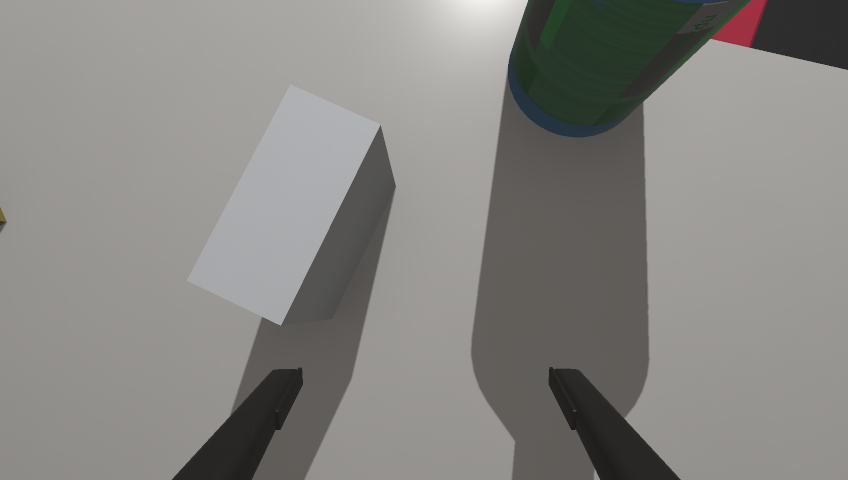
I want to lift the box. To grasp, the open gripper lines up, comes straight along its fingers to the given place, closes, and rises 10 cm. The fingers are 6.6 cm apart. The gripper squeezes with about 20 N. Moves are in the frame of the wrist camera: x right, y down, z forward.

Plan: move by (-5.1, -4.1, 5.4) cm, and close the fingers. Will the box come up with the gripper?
Yes
